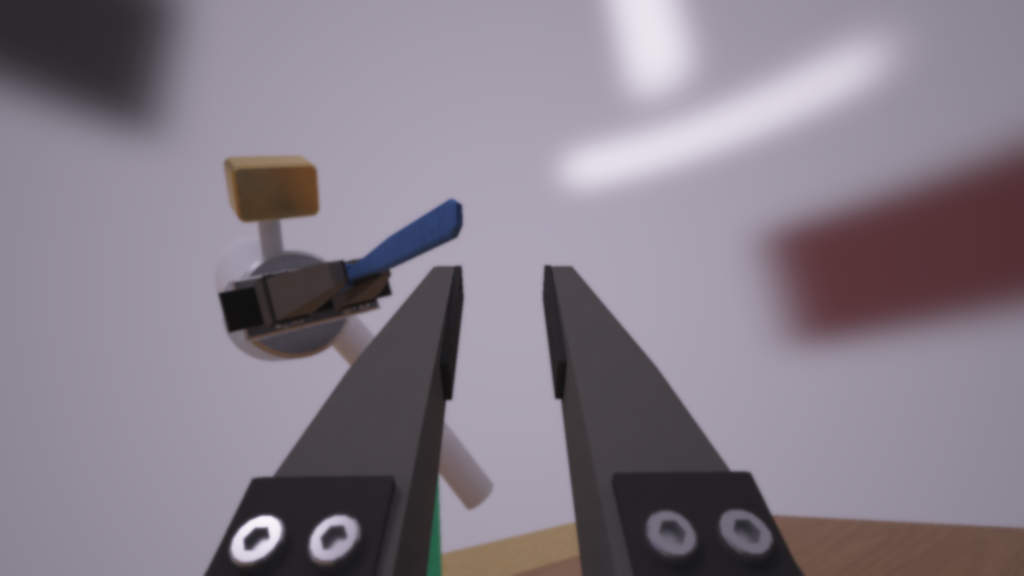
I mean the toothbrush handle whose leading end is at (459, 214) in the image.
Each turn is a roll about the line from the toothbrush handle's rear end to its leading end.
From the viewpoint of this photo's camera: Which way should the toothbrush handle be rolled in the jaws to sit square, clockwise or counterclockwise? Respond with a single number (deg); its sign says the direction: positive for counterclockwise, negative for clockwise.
15
